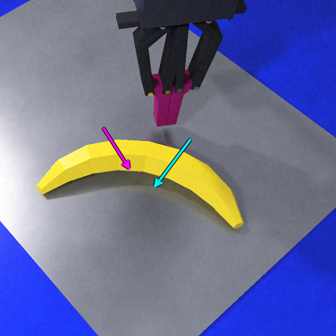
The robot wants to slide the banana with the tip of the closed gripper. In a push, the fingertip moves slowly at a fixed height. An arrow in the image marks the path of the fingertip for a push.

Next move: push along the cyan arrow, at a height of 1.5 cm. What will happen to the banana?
It slides, and turns clockwise by about 30° (seen from above).
